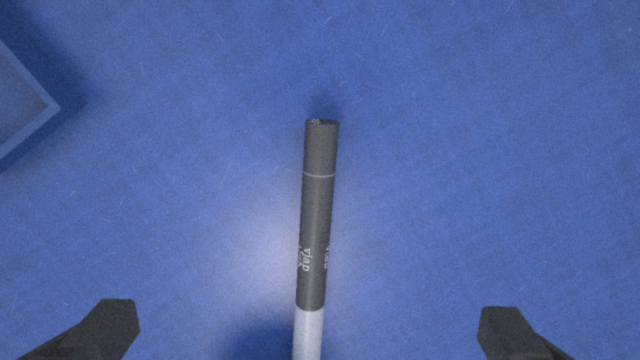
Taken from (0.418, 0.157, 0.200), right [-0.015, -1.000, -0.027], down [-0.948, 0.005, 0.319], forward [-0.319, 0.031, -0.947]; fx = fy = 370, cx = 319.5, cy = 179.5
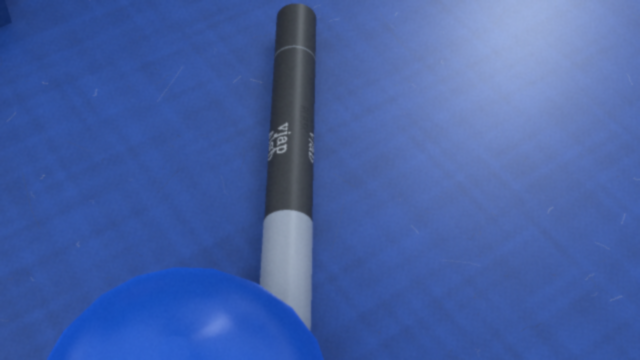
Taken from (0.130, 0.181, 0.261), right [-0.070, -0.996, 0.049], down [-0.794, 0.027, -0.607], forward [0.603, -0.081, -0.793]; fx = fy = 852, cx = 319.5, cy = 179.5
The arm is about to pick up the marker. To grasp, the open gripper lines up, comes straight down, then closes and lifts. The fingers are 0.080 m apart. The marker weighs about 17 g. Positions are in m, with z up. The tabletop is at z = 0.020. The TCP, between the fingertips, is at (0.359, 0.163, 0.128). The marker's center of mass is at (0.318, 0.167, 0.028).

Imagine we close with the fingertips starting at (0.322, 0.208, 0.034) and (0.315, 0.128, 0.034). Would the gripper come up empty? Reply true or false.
true
